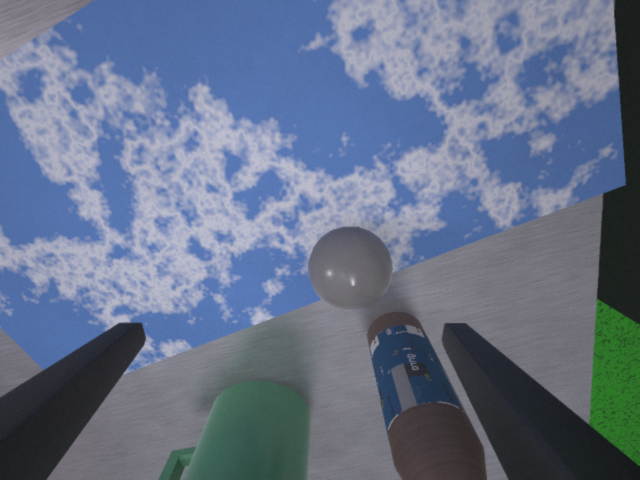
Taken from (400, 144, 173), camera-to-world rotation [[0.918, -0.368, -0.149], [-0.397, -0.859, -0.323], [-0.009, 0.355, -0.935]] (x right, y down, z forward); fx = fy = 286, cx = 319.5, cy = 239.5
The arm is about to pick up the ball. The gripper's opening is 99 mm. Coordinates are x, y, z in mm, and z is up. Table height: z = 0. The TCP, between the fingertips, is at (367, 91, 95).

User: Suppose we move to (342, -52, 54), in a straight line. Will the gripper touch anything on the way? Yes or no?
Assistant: Yes

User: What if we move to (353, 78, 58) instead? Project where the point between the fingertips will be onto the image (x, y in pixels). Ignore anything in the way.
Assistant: (286, 309)

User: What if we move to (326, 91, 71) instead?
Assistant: (213, 324)
